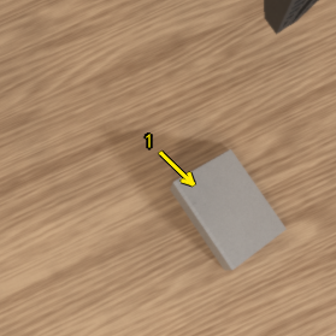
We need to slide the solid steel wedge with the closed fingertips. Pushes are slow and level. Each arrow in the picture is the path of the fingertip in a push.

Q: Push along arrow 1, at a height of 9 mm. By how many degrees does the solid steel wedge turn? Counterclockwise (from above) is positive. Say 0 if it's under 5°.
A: 0
